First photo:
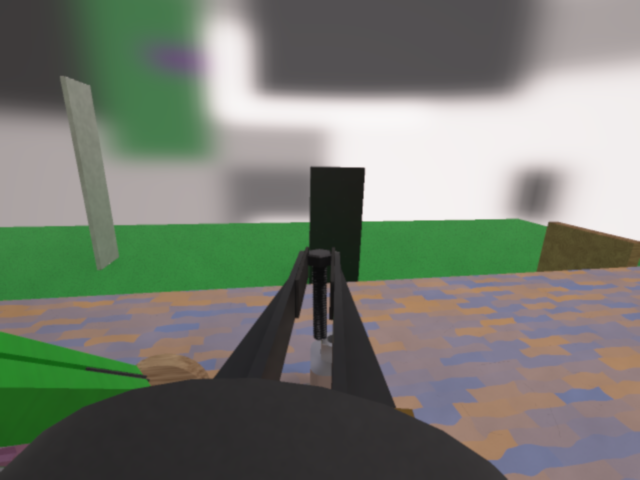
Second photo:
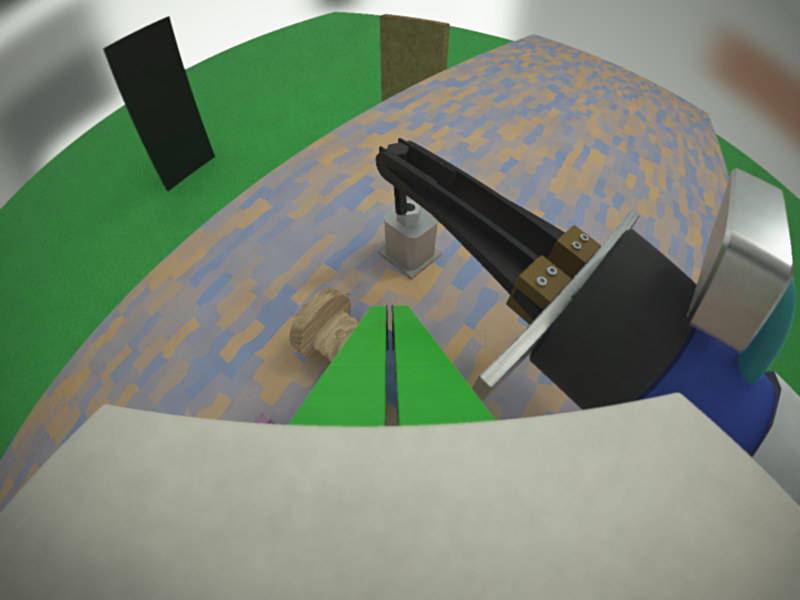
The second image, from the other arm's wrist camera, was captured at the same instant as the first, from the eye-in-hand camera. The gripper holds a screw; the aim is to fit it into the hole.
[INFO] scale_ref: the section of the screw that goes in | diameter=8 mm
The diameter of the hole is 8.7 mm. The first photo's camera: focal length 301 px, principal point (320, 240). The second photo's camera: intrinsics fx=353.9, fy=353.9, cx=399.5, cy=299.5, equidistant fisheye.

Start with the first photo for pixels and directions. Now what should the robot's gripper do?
Tilt the screw's top 2° right and 3° toward the camera, pivoting on its lower end. Shift the screw 8.0 mm right and 1.4 mm away from the camera. Then guide it straight in.
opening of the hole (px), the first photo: (334, 339)
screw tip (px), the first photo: (320, 337)
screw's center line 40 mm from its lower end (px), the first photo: (319, 269)
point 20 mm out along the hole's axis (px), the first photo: (335, 307)
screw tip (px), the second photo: (401, 211)
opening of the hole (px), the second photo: (408, 207)
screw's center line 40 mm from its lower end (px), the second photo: (398, 161)
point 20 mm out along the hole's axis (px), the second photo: (409, 184)
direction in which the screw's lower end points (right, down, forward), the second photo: [0.05, 0.55, 0.83]
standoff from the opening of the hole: 1.7 mm
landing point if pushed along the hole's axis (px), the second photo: (401, 213)
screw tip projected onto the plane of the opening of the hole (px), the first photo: (320, 339)
